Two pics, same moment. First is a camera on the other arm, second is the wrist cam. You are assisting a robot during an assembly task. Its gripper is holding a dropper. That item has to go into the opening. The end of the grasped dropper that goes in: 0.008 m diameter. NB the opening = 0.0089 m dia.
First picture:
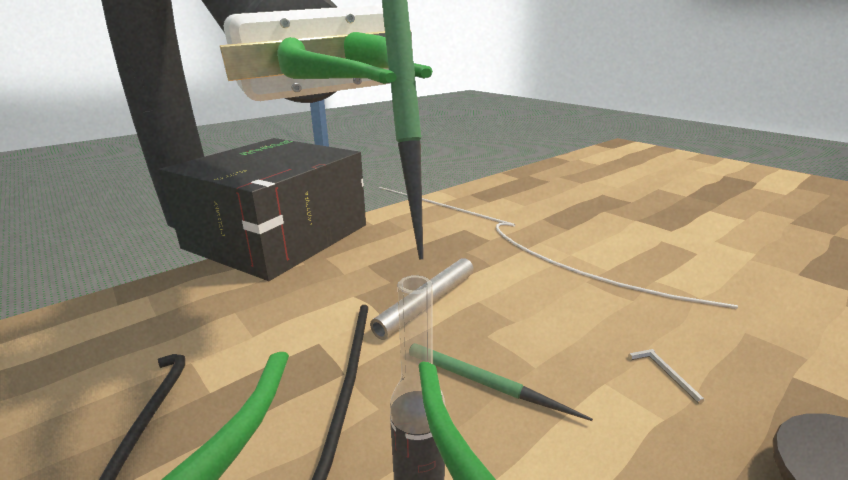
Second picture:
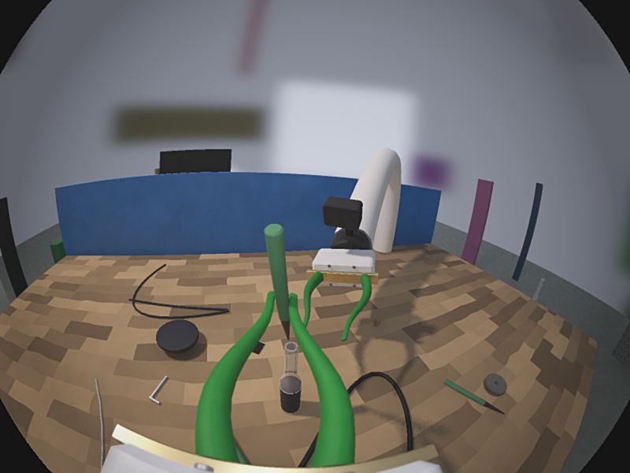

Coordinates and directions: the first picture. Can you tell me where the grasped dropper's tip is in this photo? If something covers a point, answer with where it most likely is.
(421, 259)

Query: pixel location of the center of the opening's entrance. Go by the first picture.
(414, 283)

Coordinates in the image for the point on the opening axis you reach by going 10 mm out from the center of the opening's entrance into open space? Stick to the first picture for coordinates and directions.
(414, 259)

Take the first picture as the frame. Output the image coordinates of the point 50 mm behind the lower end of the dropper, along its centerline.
(406, 115)

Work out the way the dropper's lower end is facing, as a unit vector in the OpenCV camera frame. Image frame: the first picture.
[0.10, 0.99, 0.08]

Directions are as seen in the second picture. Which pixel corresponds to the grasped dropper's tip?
(288, 339)

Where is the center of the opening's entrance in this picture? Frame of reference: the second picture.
(291, 346)

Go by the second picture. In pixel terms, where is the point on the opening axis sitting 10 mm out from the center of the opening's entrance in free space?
(291, 338)

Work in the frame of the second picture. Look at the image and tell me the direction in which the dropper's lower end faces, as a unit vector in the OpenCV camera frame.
[-0.04, 0.77, 0.64]

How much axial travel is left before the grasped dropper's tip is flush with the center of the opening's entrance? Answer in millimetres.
9.2 mm

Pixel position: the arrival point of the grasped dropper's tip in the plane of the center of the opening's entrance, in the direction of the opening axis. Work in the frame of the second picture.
(288, 346)

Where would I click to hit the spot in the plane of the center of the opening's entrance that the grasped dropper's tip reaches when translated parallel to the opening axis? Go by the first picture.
(421, 281)

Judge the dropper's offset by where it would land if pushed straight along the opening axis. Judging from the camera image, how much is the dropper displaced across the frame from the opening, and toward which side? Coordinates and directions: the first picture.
2.4 mm toward the right

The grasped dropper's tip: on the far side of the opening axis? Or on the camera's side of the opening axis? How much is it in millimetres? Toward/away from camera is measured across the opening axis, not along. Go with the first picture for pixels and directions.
Far side, 1.2 mm

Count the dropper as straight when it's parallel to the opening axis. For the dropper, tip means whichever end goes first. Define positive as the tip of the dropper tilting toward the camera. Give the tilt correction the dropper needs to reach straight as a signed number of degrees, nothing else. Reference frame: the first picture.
-21.2

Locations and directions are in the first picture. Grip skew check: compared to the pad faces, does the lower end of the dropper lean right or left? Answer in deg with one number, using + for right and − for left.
-7.1

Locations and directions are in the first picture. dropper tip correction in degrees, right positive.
-4.8

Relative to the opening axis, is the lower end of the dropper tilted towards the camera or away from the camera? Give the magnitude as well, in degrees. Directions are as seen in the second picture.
Away, 21.3 deg

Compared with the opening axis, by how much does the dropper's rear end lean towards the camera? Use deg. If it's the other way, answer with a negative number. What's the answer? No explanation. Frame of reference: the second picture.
+21.3
